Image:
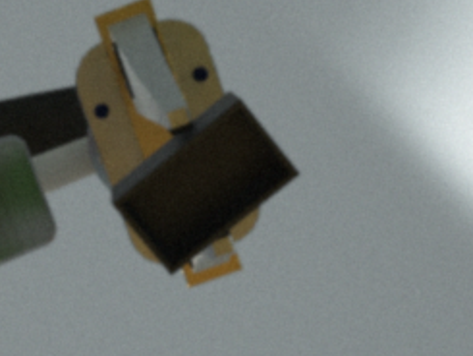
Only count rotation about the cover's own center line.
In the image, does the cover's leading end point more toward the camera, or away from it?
toward

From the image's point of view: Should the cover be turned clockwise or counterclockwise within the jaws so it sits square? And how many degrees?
clockwise, 20°

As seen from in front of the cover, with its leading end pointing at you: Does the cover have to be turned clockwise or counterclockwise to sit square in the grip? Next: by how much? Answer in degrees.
clockwise, 20°
